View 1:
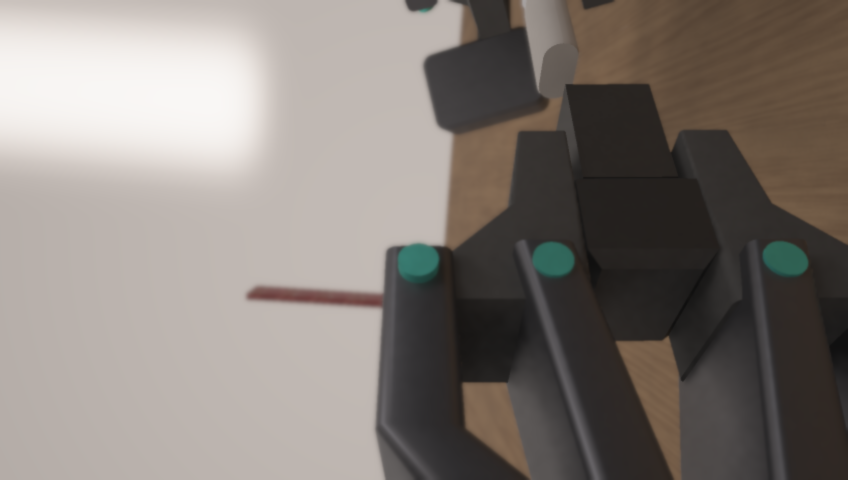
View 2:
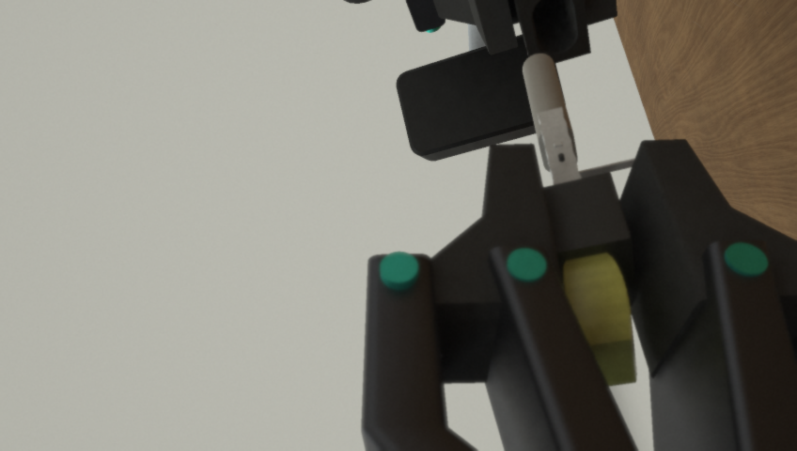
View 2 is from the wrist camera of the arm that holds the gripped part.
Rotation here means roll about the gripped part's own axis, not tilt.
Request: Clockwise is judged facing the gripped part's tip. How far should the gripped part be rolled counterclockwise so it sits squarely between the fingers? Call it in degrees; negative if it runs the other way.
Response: 17
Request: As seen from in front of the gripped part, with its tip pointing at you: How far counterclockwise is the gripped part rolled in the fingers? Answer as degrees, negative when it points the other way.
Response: -17
